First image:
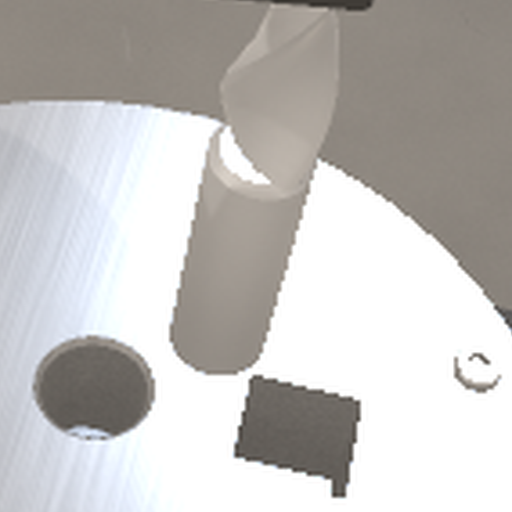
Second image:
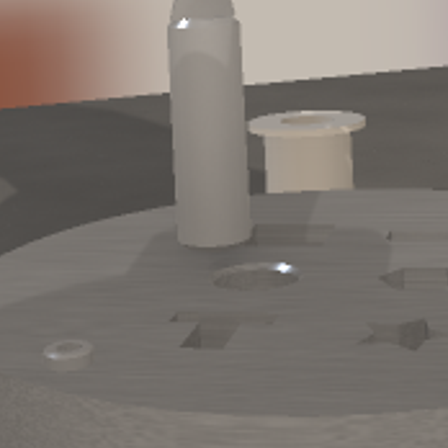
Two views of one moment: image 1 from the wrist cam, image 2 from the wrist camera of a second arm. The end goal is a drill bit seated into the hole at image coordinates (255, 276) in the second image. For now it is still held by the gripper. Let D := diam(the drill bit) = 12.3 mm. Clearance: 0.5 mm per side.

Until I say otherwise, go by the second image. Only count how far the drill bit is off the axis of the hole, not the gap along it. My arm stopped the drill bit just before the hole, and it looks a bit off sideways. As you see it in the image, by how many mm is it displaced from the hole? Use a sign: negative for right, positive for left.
+6.3 mm
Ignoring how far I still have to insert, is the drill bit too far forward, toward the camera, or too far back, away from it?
It's too far back.
